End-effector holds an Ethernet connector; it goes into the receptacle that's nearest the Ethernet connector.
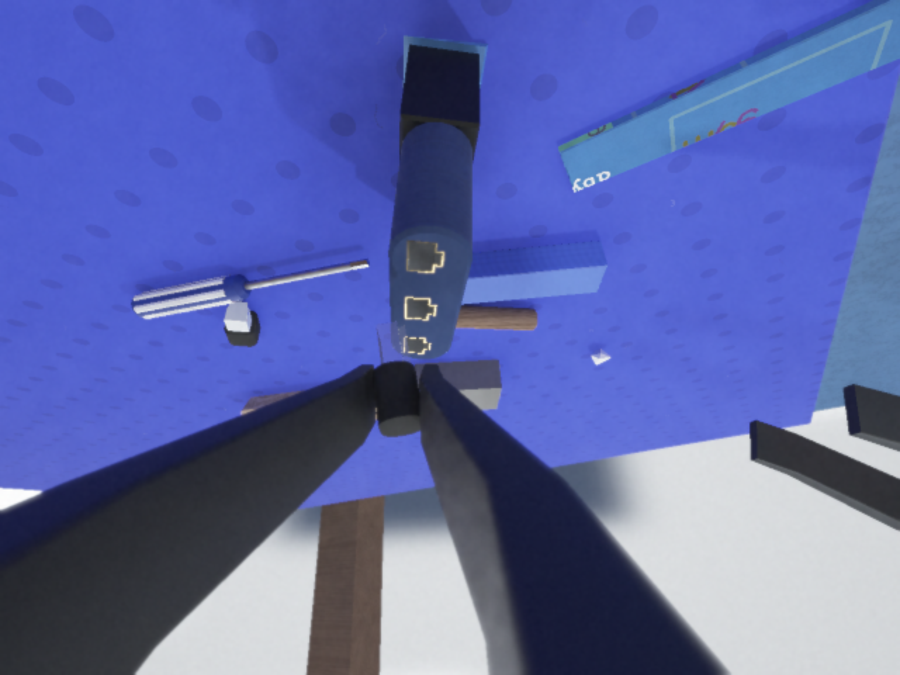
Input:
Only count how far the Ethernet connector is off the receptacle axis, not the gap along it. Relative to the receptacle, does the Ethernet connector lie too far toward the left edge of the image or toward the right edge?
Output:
It lies too far toward the left edge.
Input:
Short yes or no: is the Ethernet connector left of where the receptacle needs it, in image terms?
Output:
Yes
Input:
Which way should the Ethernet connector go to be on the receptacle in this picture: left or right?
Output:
right
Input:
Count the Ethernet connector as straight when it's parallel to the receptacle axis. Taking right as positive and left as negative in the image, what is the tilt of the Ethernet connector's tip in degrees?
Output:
-12°
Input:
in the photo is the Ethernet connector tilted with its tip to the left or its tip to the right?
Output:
left
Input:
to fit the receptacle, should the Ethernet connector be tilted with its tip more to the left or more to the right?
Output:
right
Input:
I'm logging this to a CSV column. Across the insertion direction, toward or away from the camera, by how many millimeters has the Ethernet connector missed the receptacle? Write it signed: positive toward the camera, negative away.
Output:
-2.6
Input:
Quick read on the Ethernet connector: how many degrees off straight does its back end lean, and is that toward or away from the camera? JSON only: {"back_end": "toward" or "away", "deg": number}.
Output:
{"back_end": "toward", "deg": 3}
